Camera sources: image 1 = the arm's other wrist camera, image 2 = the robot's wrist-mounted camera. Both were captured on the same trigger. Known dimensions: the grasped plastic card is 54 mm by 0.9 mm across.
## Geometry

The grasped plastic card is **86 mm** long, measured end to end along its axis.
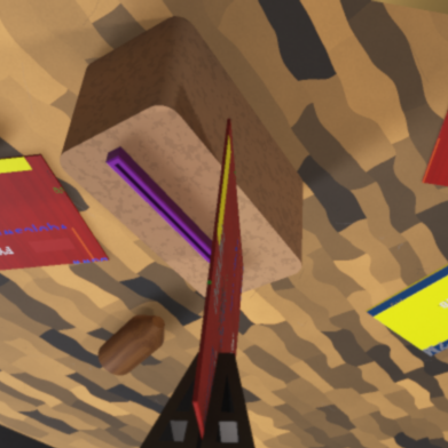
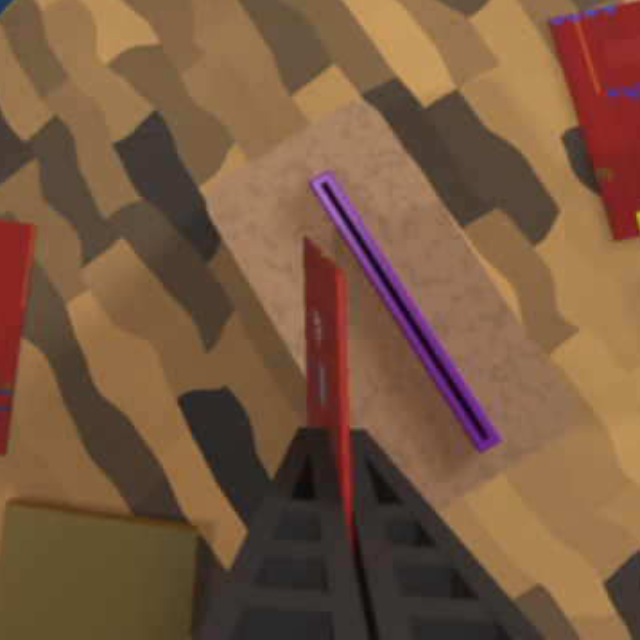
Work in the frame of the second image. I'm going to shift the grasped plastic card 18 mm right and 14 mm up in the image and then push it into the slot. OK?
Not yet. Tilt the grasped plastic card's rear end 2° up in the image, pivoting on its tip. Turn it 31° counterclockwise, as seen from its rear end. Then make that move, and guide it straight in.

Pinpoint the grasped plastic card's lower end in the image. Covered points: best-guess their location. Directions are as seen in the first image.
(236, 202)

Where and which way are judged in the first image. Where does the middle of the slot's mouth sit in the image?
(181, 228)

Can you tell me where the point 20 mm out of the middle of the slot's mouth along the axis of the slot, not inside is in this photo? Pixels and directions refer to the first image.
(174, 278)

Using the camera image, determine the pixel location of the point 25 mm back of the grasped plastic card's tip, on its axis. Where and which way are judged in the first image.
(230, 264)

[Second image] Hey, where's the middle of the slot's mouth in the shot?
(401, 306)

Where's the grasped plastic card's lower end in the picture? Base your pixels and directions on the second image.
(308, 382)

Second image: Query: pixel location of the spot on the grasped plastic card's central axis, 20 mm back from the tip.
(314, 405)

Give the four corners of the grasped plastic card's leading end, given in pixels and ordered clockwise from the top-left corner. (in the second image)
(302, 243), (307, 243), (314, 529), (309, 529)

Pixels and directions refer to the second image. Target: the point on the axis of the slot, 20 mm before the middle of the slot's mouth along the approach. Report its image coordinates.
(417, 314)

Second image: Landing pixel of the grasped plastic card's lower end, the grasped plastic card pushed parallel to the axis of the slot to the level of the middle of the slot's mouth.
(308, 380)

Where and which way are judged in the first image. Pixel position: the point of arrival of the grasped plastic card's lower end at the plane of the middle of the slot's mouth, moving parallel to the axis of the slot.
(237, 196)

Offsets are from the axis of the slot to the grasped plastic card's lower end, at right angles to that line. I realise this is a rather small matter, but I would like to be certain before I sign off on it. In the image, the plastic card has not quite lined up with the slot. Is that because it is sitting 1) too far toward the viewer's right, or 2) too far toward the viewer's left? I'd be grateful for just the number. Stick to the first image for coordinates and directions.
1

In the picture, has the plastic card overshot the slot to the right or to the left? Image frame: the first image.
It has overshot to the right.
